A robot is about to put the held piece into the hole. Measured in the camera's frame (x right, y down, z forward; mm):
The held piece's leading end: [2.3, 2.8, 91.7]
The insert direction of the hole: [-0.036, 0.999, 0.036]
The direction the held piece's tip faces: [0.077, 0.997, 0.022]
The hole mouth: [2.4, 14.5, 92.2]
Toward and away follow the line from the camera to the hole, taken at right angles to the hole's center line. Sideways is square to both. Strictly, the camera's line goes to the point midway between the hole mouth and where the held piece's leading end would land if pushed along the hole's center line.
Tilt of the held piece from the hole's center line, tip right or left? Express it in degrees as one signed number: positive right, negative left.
7

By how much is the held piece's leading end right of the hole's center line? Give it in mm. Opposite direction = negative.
-0.5

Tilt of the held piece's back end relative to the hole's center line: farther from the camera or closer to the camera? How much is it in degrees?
1° farther
